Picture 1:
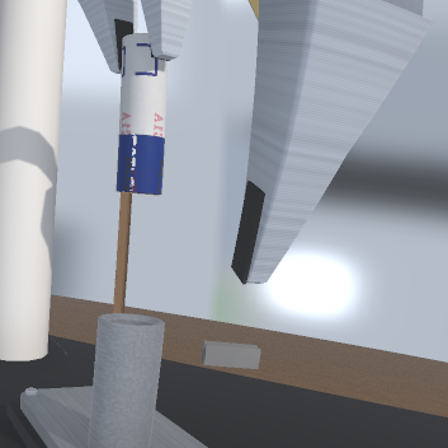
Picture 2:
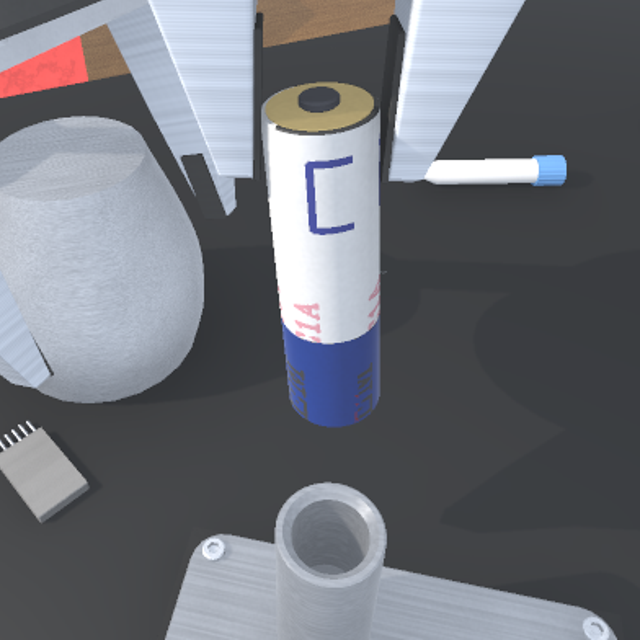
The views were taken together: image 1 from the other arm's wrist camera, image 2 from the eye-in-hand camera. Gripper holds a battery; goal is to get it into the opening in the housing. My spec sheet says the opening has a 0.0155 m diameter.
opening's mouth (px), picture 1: (131,319)
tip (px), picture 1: (138,193)
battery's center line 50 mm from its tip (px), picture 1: (145,39)
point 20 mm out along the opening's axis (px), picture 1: (136,256)
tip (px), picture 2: (334,393)
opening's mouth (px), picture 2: (330,531)
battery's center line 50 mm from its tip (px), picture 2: (319,104)
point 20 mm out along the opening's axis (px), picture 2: (335,472)
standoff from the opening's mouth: 40 mm
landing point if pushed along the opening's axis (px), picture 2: (325,523)
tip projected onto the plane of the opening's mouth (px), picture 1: (130,320)
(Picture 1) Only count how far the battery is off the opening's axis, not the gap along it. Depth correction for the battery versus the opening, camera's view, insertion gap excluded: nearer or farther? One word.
farther
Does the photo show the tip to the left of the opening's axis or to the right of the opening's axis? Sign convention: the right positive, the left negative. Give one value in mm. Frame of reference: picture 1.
0
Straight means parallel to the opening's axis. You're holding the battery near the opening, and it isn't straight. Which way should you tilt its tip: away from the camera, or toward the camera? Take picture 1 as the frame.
toward
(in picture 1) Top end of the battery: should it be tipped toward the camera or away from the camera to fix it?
away
